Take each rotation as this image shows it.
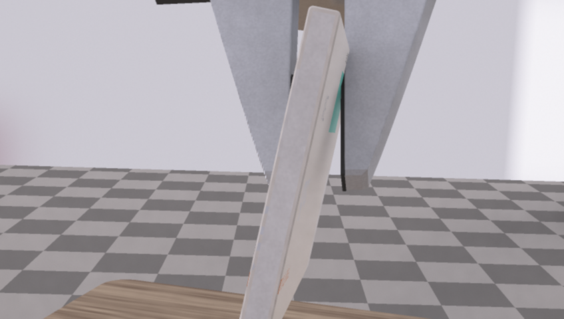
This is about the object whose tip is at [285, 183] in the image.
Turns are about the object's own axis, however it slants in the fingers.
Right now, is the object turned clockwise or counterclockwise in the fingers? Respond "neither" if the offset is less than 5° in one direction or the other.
Clockwise
